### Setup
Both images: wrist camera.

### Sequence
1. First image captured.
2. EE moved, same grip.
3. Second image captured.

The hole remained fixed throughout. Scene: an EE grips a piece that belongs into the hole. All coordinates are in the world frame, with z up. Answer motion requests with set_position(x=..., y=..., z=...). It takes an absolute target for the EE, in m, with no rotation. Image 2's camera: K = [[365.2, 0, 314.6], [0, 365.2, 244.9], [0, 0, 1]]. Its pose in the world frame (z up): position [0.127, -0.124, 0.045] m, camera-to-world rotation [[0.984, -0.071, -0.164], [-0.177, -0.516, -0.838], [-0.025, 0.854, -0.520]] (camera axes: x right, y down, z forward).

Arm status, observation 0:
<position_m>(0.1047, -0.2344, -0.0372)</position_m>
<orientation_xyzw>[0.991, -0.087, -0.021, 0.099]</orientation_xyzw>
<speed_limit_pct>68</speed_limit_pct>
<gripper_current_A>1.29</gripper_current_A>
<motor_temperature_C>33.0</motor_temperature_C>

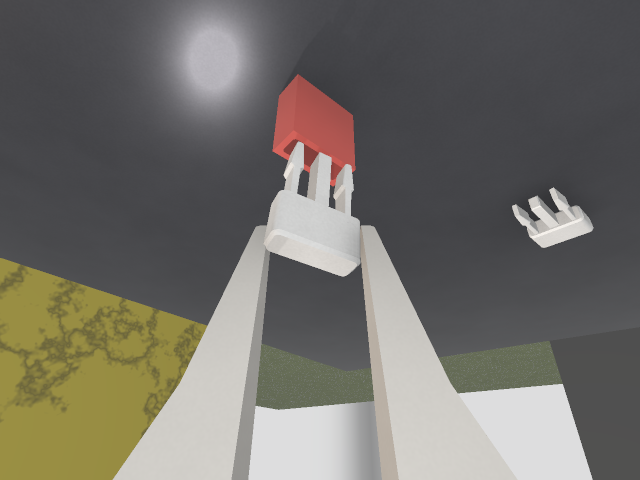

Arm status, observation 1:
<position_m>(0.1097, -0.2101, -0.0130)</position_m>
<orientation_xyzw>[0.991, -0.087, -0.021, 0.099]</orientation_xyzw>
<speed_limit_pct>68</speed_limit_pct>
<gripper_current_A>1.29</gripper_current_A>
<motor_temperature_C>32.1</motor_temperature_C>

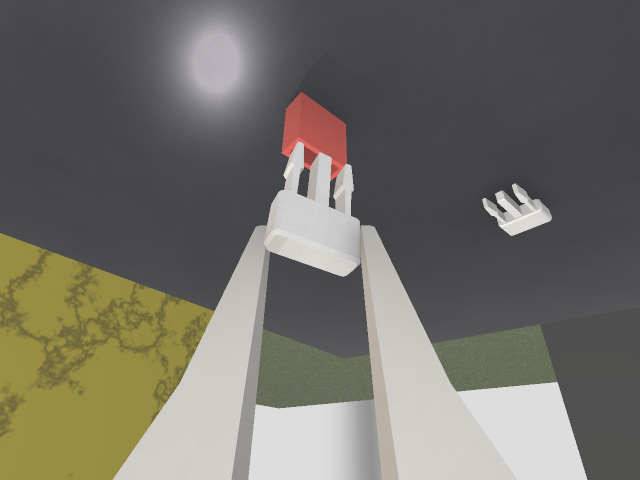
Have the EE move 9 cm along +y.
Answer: set_position(x=0.1097, y=-0.1201, z=-0.0130)
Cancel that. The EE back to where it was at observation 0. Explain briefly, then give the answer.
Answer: Now at (0.1097, -0.2101, -0.0130)
Move by (-0.0050, -0.0243, -0.0242)
x: 0.1097 - 0.0050 = 0.1047
y: -0.2101 - 0.0243 = -0.2344
z: -0.0130 - 0.0242 = -0.0372
=> set_position(x=0.1047, y=-0.2344, z=-0.0372)
